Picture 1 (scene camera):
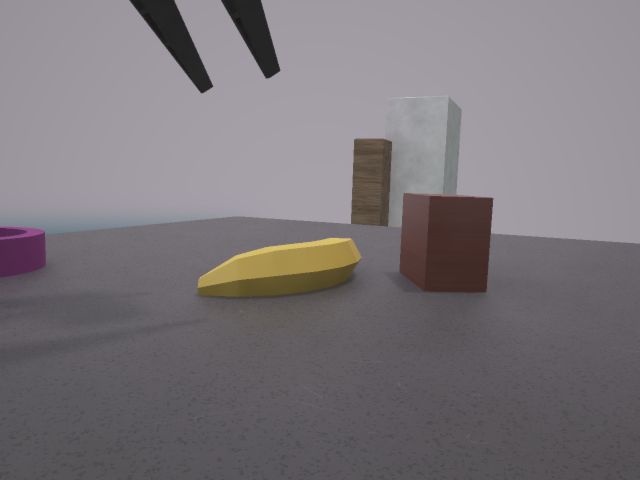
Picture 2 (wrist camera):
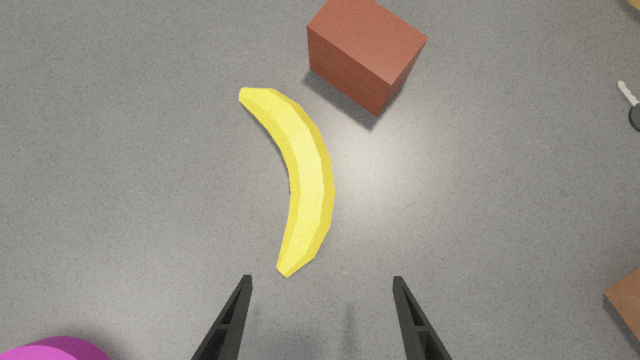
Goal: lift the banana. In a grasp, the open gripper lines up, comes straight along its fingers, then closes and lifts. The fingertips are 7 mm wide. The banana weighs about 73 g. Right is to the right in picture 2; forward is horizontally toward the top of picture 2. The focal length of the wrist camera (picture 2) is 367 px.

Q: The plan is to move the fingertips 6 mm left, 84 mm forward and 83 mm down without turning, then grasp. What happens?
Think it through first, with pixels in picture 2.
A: Open fingertips: [269, 140] and [356, 140]
Their height above the table: 33 mm
Way in: clear.
Between the pads: nothing. They close 4 mm short of it.
Answer: The fingers miss it, and close on air.

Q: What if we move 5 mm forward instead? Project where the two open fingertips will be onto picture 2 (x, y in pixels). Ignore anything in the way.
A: [252, 269] and [392, 270]

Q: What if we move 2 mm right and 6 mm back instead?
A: [256, 296] and [398, 297]

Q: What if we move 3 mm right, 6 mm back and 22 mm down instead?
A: [266, 290] and [390, 291]

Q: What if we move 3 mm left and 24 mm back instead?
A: [242, 341] and [386, 342]

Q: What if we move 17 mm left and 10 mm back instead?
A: [210, 306] and [352, 307]

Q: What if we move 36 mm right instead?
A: [337, 281] and [478, 282]

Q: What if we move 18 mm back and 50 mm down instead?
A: [268, 305] and [376, 306]
